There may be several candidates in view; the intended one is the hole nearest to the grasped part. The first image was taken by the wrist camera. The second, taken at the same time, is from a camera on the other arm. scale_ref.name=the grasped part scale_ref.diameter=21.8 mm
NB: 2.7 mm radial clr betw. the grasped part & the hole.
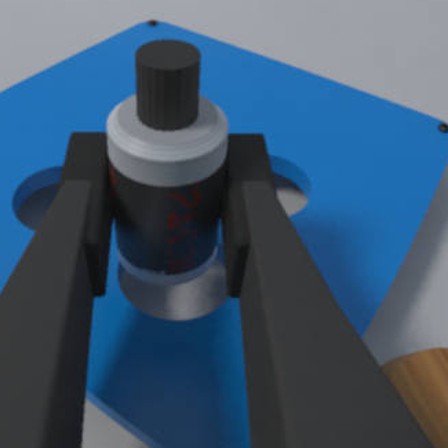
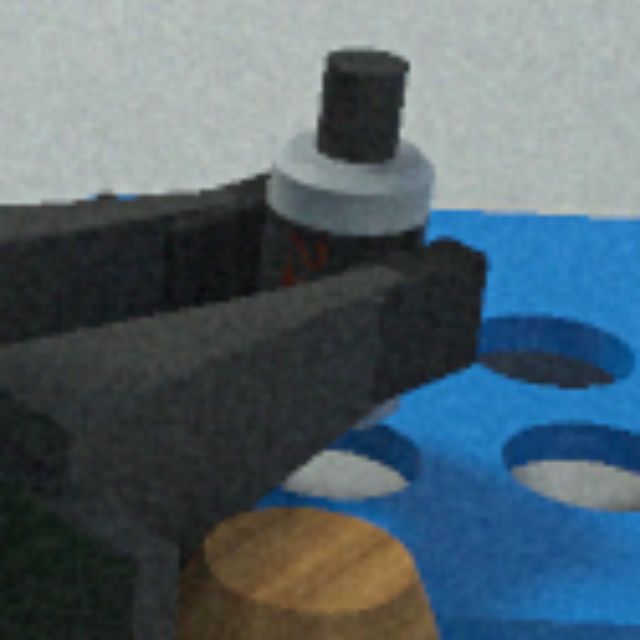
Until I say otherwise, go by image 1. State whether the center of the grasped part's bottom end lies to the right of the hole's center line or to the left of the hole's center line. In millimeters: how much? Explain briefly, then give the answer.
Leading end at (166, 252), hole at (176, 271)
Gap along the axis ≈ 6.8 mm
Pushed straight in, it lands at (166, 271)
Its miss has a component of 9.9 px to the left
Scale that way ≈ 4.37 px/mm
Offset = 9.9 / 4.37 = 2.3 mm
Answer: left, 2.3 mm
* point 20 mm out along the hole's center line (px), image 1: (178, 211)
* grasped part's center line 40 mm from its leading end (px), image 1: (167, 101)
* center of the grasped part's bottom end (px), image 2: (322, 403)
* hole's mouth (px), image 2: (327, 452)
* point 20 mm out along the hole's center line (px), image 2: (344, 323)
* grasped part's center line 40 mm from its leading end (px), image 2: (358, 131)
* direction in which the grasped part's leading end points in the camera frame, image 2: [-0.05, 0.84, 0.55]
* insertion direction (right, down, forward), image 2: [-0.05, 0.84, 0.55]
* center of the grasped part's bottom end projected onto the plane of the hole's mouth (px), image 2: (317, 446)
